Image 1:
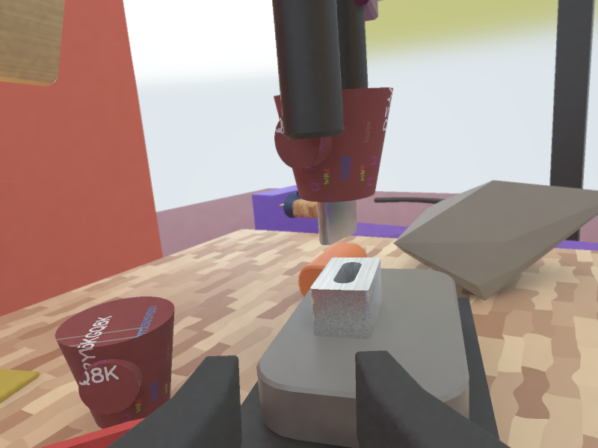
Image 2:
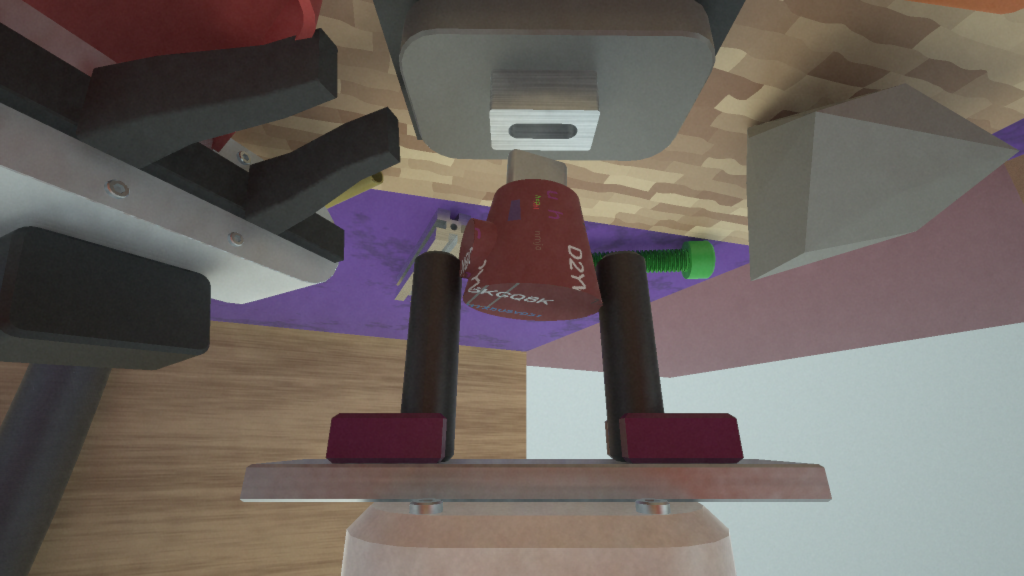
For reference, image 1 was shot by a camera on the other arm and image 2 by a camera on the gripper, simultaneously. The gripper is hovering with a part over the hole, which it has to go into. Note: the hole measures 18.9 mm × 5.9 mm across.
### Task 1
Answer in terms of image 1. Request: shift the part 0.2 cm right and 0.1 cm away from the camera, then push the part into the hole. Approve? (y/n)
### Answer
No. Tilt the part's rear end 3° away from the camera, pivoting on its leading end. Twist it 21° counterclockwise, as seen from its rear end. Then make that move, and push it straight in.
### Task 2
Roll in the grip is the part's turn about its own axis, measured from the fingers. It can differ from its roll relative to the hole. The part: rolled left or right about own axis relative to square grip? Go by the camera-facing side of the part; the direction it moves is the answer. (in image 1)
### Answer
left
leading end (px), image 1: [338, 237]
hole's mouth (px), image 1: [348, 271]
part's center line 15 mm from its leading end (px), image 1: [336, 185]
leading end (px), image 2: [538, 159]
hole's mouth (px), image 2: [542, 131]
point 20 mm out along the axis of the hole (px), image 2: [543, 194]
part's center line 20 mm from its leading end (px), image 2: [535, 229]
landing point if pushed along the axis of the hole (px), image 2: [537, 126]
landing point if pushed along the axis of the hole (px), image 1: [341, 273]
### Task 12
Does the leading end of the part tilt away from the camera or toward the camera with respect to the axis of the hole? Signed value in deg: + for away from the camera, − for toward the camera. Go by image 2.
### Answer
-1
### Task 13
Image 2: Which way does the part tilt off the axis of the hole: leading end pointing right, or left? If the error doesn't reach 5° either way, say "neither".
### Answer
neither
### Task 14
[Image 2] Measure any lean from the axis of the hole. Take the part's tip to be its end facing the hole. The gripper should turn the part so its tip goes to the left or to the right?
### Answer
So the tip goes to the left.
